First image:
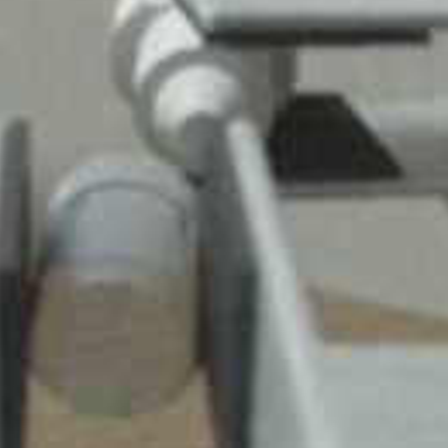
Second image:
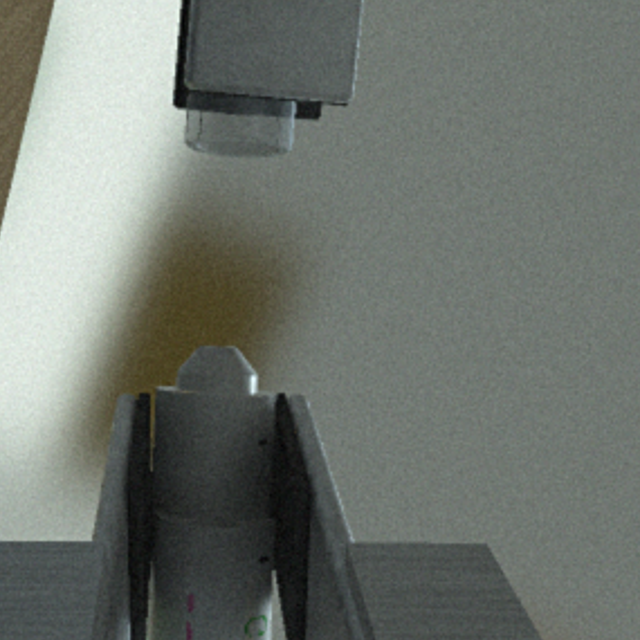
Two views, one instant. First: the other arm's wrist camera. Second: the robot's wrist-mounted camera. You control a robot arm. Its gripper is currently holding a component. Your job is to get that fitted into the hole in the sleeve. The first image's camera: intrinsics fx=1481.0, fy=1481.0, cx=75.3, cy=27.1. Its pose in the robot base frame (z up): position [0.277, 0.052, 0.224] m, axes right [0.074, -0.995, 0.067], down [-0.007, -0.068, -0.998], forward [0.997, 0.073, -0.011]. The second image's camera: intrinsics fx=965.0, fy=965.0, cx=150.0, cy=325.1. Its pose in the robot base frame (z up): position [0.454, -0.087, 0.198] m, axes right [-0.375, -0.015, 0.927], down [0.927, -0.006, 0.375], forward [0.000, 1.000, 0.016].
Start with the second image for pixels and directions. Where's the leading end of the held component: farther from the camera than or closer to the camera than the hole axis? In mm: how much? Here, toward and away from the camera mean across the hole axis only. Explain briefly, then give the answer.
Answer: The second image: leading end at x=218, y=346, hole at x=237, y=148
The first image: leading end at x=201, y=131, hole at x=127, y=224
Let g be the gap along the axis, d the offset away from the second image's camera, and s the offset to the right in the second image
s ≈ -0.6 mm
In the second image it looks 27.7 mm out along the axis: 0.98 g + 0.18 d = 27.7
In the first image it looks 7.2 mm across the axis (right is positive): -1.0 d + 0.02 s = 7.2
Solving: g = 29.6 mm, d = -7.2 mm
So: 7.2 mm closer
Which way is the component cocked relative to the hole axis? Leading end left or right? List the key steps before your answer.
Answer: Leading end at x=218, y=346
30 mm back along its center line: x=208, y=558
If it were straight, that would be at x=201, y=557
The difference has a component of 6.8 px right
At about 7.08 px/mm, that's 6.8 / 7.08 = 1.0 mm
Its back end leans asin(1.0 / 30) = 2° that way, so its leading end points left
So: Left
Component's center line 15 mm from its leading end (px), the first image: x=203, y=83
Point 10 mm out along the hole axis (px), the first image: x=132, y=184
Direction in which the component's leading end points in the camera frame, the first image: [-0.10, 0.34, -0.94]
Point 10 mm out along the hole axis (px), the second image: x=232, y=215
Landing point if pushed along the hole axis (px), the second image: x=234, y=138
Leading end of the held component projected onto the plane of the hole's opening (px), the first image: x=198, y=241
